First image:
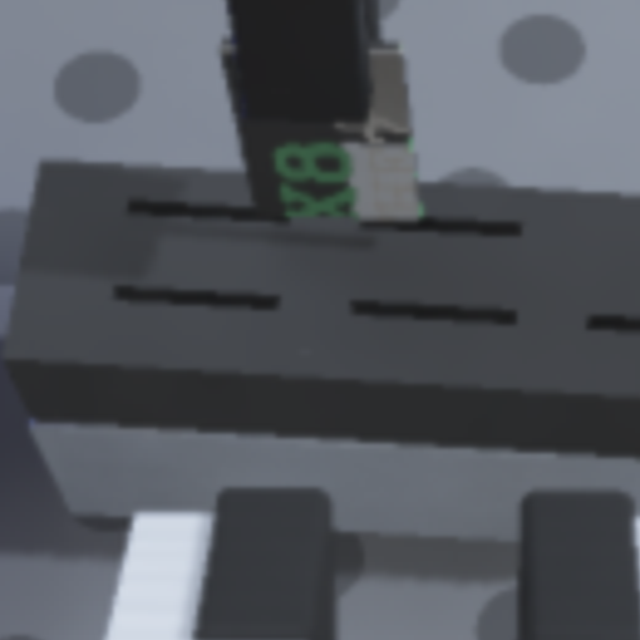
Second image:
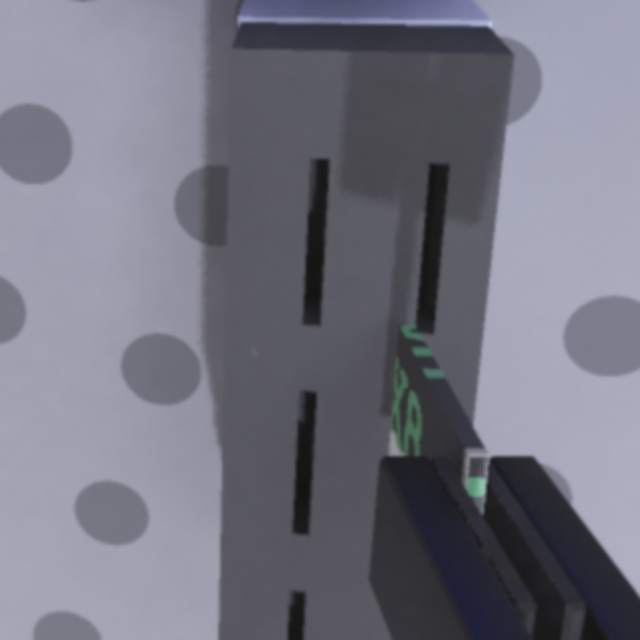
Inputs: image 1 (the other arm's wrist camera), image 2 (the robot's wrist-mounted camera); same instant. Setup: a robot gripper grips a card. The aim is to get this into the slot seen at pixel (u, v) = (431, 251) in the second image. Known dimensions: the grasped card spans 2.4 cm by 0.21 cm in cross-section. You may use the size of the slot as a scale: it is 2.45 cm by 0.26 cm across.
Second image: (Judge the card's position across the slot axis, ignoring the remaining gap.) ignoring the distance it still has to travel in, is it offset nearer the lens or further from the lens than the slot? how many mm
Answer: further from the lens, 18.7 mm
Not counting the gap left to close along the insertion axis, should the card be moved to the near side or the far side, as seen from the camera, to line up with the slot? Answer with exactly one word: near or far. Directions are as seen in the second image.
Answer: near
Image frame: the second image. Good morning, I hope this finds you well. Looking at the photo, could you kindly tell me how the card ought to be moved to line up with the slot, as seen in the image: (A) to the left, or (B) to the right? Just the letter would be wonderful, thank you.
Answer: B
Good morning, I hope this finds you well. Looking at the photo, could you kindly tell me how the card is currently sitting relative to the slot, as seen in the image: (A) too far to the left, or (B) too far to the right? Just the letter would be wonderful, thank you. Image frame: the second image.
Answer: A
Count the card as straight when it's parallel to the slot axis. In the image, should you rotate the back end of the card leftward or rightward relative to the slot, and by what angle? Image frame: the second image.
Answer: Leftward, 8°
